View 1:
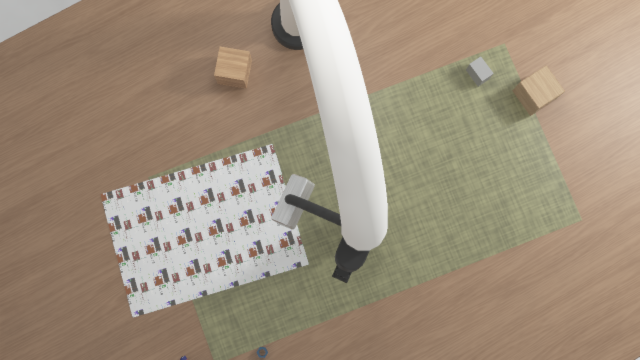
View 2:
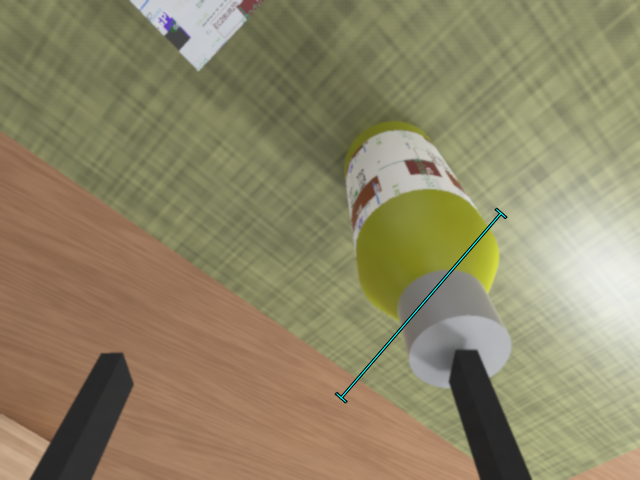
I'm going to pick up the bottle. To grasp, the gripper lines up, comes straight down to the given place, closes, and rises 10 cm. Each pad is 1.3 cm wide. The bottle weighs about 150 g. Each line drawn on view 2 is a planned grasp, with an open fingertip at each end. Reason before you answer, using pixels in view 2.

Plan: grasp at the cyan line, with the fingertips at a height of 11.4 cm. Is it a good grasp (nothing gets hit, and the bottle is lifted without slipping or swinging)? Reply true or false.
Open fingertips: [341, 397] and [500, 213]
Way in: clear.
The fingers overlap it by 2.2 cm from their tips.
Width at the pads: 3.1 cm
Once gripped, the pads press on it head-on.
Weight: about 150 g
Center of mass: [409, 218], 0.5 cm horizontally from the middle of where it's gripped
The pads can hold that.
Answer: true
